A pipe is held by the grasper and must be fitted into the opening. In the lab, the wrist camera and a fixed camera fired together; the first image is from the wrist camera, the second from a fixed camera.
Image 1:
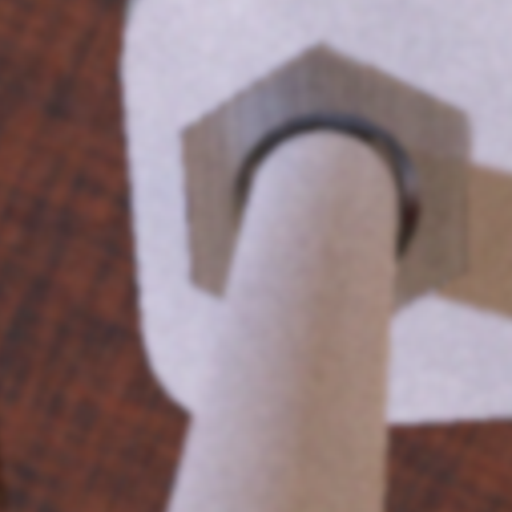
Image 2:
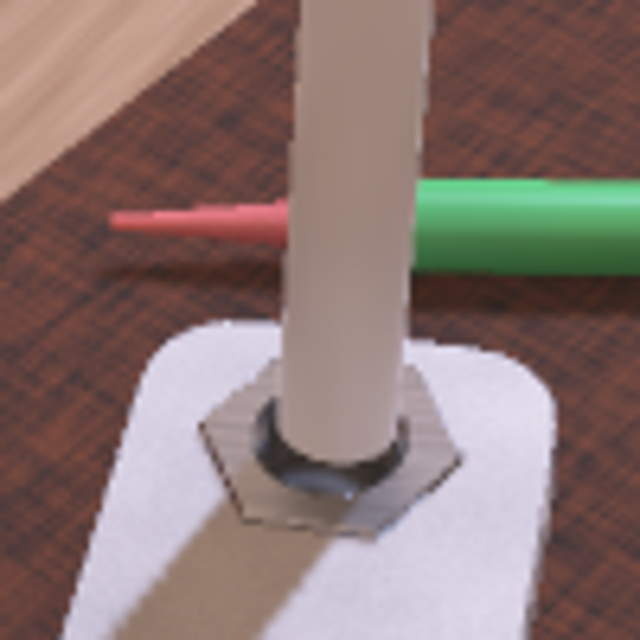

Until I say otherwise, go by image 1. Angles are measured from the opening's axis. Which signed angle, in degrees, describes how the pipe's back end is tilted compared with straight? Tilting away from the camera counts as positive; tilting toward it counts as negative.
-3°
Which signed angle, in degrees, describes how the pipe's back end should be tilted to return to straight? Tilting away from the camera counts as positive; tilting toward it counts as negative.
+3°
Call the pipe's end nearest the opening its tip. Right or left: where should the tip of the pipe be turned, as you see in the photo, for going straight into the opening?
left
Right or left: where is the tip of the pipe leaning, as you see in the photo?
right
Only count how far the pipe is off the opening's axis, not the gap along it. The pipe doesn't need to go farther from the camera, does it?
Yes, it does.
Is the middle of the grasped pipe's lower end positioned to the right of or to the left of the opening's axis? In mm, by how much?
0 mm
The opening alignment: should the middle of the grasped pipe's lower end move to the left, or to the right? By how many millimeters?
0 mm
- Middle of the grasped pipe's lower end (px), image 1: (324, 204)
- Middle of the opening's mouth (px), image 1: (326, 204)
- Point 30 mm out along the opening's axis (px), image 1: (343, 313)
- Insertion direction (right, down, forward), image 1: [-0.03, -0.42, 0.91]
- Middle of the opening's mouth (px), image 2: (330, 437)
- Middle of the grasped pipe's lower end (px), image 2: (337, 422)
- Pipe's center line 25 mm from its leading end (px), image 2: (348, 262)
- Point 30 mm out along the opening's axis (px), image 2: (327, 258)
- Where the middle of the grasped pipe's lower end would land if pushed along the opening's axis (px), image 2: (337, 436)
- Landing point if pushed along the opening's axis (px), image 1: (322, 196)
